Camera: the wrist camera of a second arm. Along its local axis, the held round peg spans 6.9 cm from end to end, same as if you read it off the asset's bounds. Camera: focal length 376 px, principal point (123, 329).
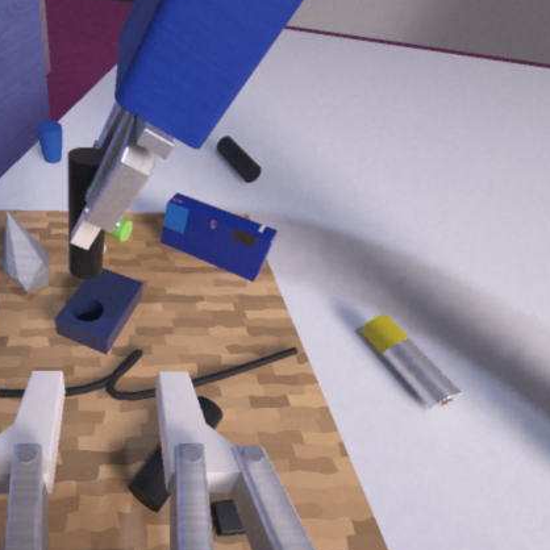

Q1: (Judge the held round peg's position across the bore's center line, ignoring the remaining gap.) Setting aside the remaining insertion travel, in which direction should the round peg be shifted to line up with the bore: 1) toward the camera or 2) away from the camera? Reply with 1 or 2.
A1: 2

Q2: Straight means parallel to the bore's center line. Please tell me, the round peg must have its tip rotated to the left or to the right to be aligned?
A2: To the right.

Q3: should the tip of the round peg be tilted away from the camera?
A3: yes
